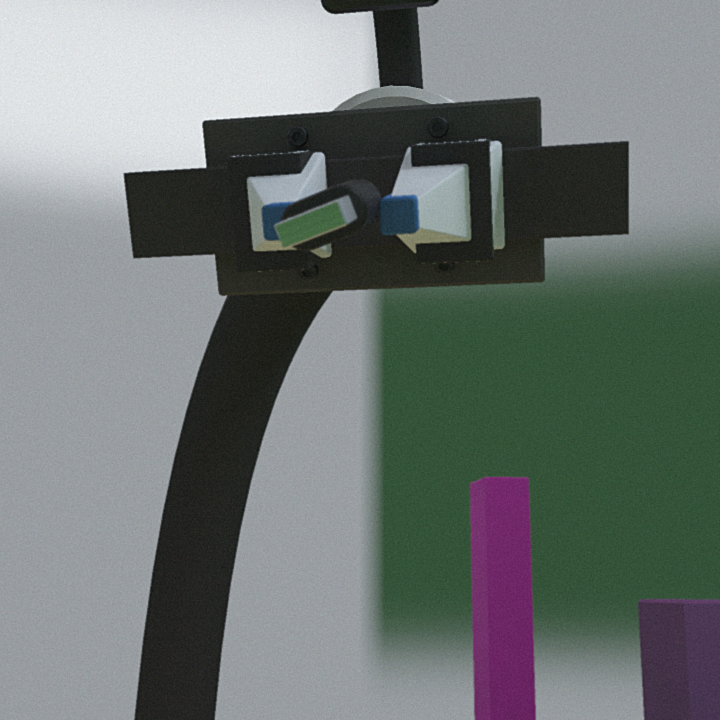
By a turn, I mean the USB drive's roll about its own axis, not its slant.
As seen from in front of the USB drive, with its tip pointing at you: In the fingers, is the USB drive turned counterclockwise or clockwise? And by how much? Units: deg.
Counterclockwise, 18 degrees
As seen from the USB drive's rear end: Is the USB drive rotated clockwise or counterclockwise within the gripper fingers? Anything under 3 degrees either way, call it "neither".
Clockwise
